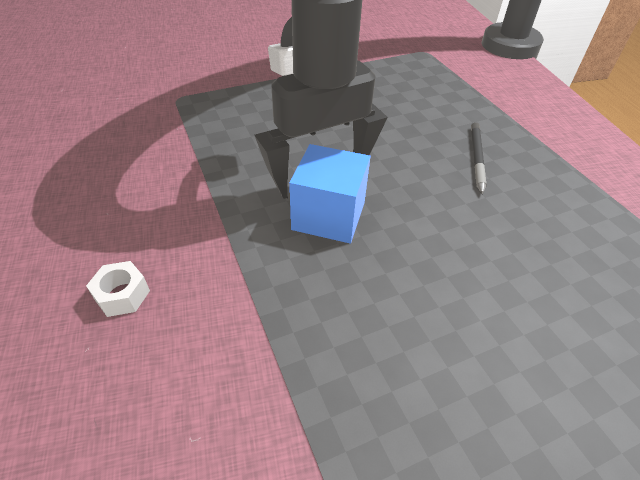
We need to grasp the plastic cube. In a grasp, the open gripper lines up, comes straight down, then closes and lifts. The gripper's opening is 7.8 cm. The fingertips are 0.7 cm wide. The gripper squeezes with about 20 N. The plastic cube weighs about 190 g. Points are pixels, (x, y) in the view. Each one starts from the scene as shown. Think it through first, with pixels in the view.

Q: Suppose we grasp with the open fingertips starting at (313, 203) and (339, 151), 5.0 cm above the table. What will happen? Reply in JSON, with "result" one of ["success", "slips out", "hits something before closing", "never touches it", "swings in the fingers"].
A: Way in: clear.
The fingers overlap it by 1.0 cm from their tips.
Width at the pads: 5.9 cm
Once gripped, the pads press on it head-on.
Weight: about 190 g
Center of mass: (330, 193), 0.4 cm horizontally from the middle of where it's gripped
The pads can hold that.
Answer: {"result": "success"}

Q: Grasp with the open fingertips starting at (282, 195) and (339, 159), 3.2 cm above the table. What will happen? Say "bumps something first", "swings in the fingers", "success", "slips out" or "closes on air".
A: Way in: clear.
The fingers overlap it by 2.8 cm from their tips.
They meet a corner or a slope.
That's too steep for friction to hold.
Answer: slips out
